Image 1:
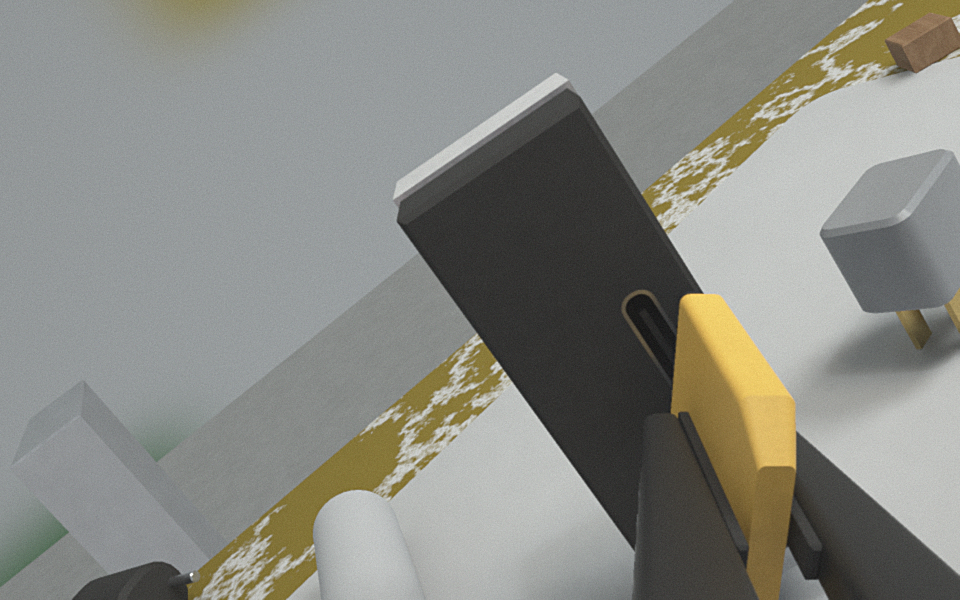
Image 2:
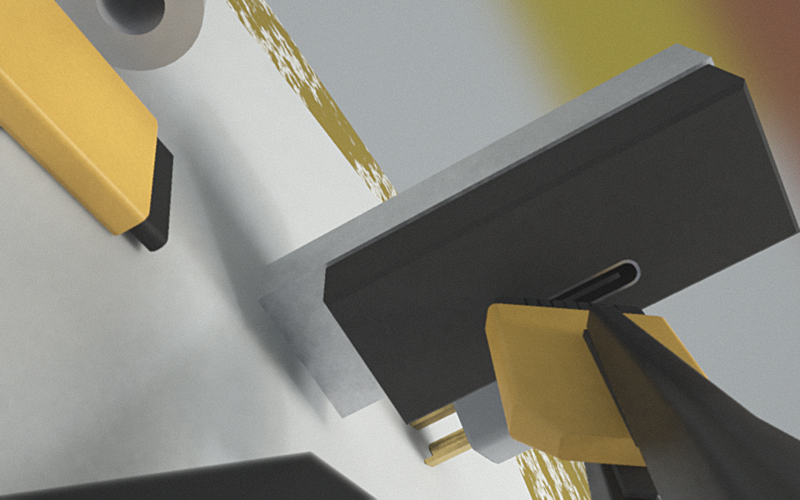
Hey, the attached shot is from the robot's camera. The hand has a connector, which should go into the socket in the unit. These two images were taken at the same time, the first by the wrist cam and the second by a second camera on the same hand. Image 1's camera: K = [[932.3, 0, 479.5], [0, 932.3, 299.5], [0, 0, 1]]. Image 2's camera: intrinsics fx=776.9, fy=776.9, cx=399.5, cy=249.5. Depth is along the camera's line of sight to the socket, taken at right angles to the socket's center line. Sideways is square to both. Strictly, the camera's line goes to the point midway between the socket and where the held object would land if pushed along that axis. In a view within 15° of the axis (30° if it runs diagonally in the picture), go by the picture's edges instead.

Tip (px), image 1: (684, 375)
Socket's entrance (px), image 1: (679, 368)
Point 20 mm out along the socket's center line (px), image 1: (711, 416)
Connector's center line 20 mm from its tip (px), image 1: (711, 432)
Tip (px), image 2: (567, 310)
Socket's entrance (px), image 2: (566, 303)
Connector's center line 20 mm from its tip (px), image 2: (590, 357)
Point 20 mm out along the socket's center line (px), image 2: (593, 353)
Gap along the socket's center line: 2.7 mm
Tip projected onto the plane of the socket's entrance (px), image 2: (564, 304)
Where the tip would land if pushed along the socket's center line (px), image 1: (680, 369)

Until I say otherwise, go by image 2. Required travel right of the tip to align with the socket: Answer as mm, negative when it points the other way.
+0.3

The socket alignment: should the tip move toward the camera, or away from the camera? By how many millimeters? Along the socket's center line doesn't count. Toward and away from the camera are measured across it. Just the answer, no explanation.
0.0 mm

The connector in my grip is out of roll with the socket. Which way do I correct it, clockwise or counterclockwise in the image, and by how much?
Counterclockwise, by 34°.

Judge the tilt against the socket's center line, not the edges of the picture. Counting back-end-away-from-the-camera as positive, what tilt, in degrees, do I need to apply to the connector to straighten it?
4 degrees

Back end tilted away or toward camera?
toward

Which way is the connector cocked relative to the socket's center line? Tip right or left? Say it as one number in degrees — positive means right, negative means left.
+1
